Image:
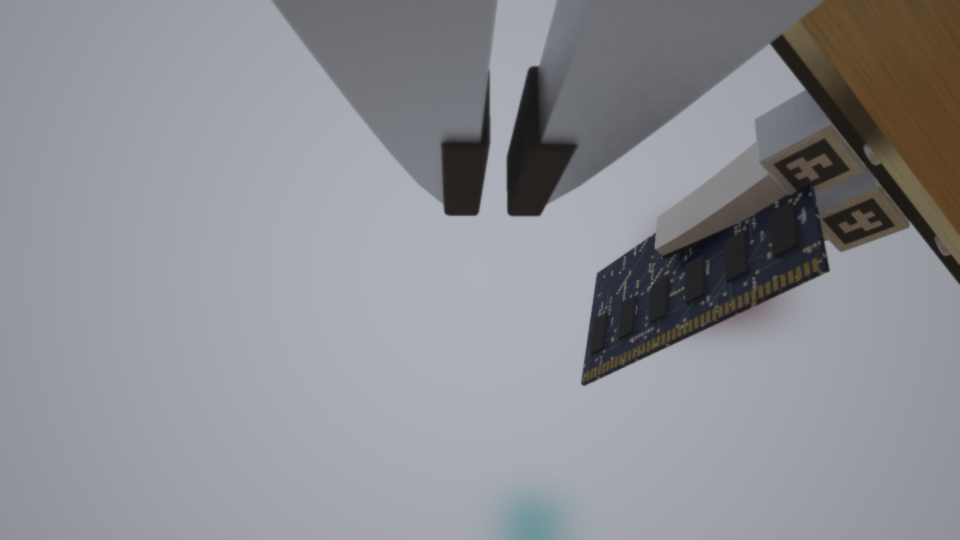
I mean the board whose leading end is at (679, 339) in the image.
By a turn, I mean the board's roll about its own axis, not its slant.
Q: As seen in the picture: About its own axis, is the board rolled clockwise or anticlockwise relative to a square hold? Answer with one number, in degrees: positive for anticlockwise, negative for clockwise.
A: 9
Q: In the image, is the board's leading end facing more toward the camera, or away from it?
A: toward
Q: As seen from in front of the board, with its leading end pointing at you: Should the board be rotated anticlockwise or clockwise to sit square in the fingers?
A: clockwise
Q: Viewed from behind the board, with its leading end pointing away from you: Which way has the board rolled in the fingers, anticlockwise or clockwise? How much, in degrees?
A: clockwise, 9°
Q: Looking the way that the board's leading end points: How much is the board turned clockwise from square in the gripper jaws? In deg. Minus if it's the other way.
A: 9
